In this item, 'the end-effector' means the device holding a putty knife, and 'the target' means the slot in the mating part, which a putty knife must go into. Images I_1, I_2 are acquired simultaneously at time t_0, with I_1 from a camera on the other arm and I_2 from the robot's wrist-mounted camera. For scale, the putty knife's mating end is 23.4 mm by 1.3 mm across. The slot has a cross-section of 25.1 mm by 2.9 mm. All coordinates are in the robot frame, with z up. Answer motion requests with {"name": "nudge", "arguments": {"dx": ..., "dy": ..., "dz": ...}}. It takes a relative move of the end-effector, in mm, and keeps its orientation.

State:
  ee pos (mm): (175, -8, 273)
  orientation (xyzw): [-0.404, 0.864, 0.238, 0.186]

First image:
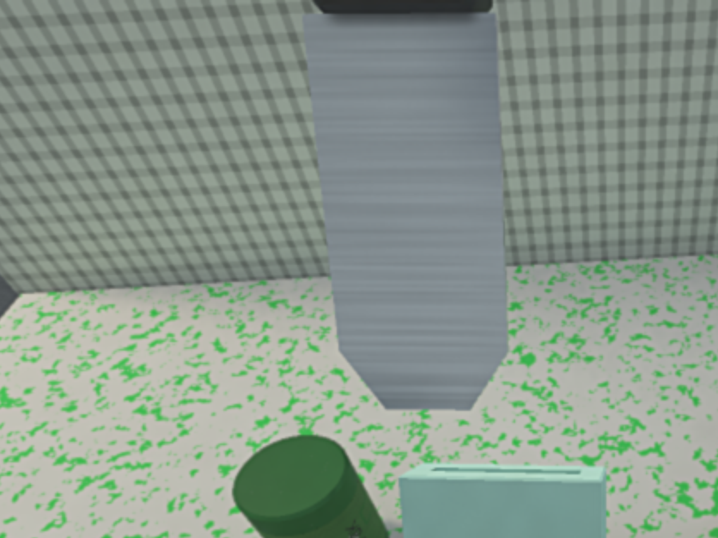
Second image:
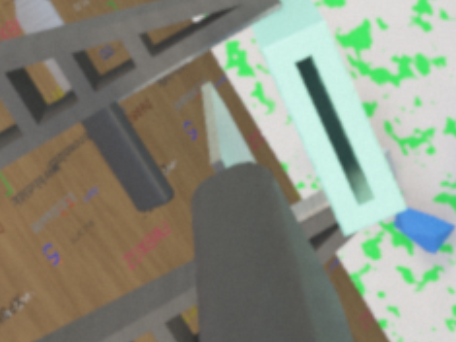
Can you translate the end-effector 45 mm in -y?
{"name": "nudge", "arguments": {"dx": 0, "dy": -45, "dz": 0}}
